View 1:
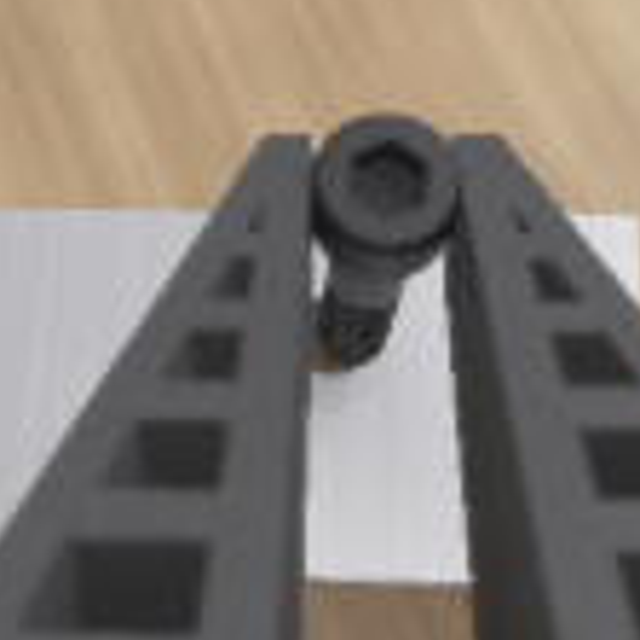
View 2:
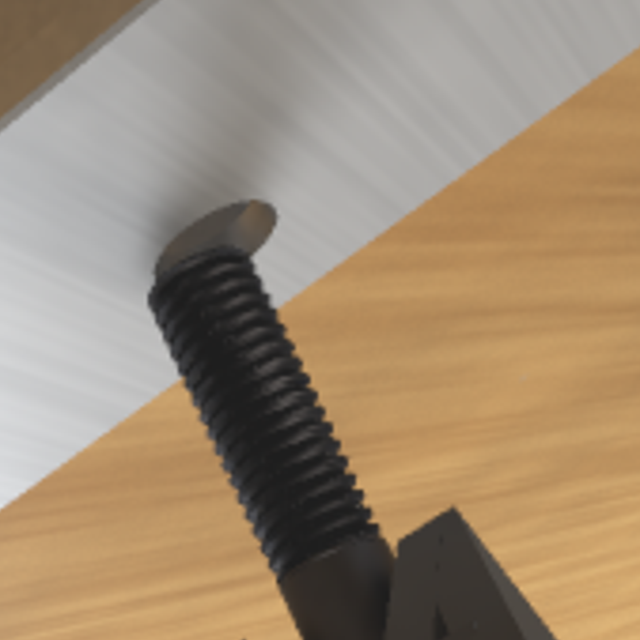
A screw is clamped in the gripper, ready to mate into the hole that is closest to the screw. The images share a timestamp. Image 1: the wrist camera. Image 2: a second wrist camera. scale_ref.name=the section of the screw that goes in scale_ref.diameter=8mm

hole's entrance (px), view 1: (333, 334)
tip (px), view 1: (352, 334)
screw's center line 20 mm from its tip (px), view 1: (365, 278)
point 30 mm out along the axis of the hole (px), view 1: (329, 241)
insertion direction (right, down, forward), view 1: [0.07, 0.36, 0.93]
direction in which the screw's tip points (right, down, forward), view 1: [0.01, 0.35, 0.94]
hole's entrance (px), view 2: (216, 245)
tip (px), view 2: (197, 278)
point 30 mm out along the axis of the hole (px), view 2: (426, 621)
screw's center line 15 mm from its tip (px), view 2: (287, 468)
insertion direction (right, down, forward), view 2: [-0.45, -0.87, 0.22]
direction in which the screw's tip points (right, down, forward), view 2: [-0.40, -0.89, 0.21]
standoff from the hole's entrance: 1.3 mm
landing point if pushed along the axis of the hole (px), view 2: (189, 263)
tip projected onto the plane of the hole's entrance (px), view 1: (352, 338)
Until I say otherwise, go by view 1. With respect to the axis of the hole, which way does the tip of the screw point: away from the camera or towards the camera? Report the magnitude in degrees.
away, 0.6°
